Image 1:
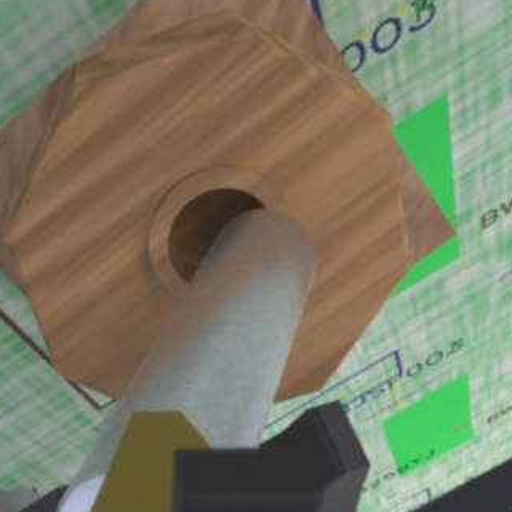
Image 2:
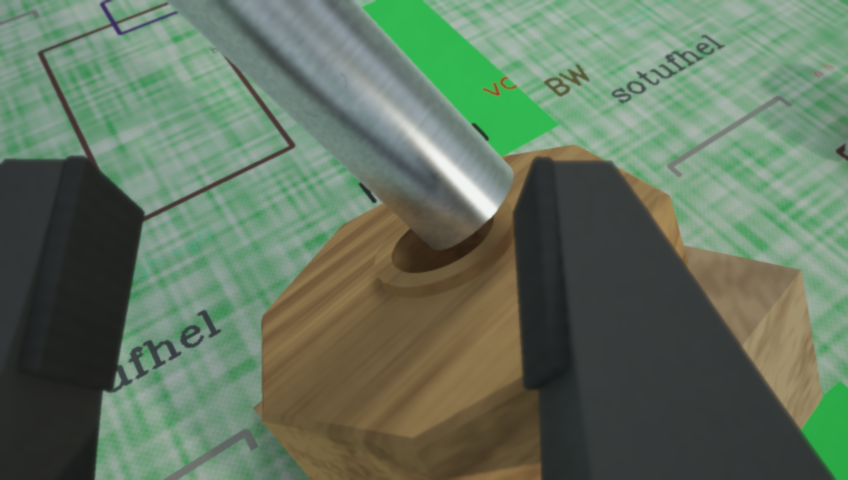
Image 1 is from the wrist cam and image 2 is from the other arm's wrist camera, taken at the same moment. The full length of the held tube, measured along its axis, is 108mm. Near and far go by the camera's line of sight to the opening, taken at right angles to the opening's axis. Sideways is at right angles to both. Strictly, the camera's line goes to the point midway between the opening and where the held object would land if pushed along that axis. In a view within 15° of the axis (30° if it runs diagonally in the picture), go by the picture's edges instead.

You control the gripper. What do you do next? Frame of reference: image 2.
Tilt the held tube's back end 18 deg to the right and 5 deg toward the viewer, pivoting on its tip. Move the held tube 8.1 mm to the left and 4.2 mm away from the viewer. Then slide it straight in.
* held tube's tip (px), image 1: (263, 261)
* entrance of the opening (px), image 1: (221, 241)
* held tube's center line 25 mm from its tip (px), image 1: (243, 304)
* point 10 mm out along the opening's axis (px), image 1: (227, 258)
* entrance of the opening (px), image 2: (441, 236)
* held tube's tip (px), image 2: (469, 206)
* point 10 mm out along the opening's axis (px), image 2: (422, 199)
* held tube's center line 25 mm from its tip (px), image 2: (383, 120)
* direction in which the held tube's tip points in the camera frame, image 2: [0.68, 0.64, 0.35]
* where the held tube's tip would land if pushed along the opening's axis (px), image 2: (479, 228)
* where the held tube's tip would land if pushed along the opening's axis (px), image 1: (259, 251)
